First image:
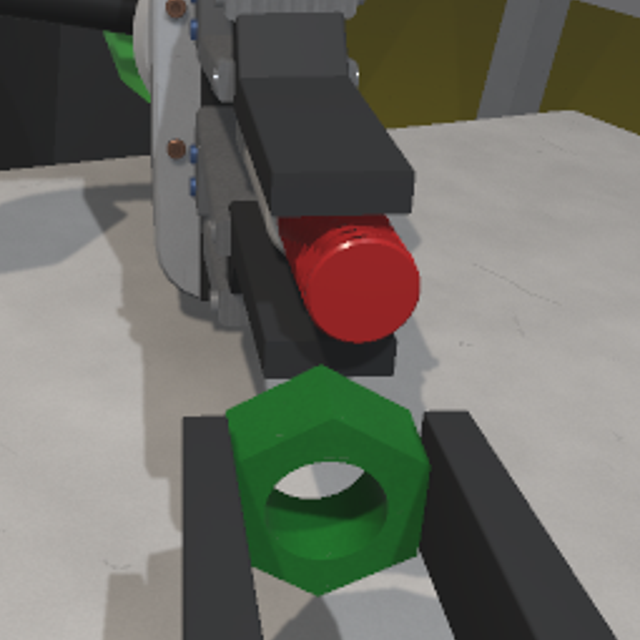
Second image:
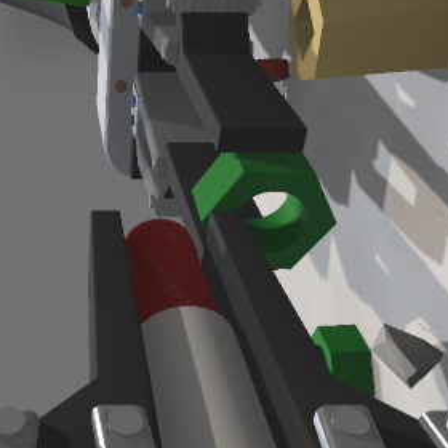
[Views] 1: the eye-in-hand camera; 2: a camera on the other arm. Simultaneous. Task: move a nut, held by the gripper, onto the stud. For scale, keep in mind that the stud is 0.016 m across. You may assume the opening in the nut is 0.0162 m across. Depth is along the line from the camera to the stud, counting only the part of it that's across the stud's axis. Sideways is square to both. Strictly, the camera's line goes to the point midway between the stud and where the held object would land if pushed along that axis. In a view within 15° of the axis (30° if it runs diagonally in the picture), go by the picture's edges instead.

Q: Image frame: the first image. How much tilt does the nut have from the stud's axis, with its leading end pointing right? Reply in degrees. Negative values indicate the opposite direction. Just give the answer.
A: 3
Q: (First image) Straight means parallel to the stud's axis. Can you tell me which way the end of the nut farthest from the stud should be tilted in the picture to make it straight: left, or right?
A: Right
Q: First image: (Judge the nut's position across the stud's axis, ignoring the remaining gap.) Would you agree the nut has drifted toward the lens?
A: No
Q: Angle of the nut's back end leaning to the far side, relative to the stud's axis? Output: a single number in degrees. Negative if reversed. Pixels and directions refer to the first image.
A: 1
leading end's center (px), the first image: (313, 452)
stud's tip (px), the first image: (363, 293)
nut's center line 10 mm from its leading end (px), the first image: (322, 495)
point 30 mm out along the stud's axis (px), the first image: (420, 408)
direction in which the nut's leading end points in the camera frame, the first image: [0.02, -0.50, 0.87]
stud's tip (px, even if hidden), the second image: (157, 247)
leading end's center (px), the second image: (269, 223)
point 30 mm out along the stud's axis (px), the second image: (140, 182)
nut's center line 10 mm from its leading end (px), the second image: (258, 198)
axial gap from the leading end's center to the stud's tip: 1.2 mm
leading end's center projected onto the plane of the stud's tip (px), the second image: (270, 226)
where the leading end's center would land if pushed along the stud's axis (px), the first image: (312, 448)
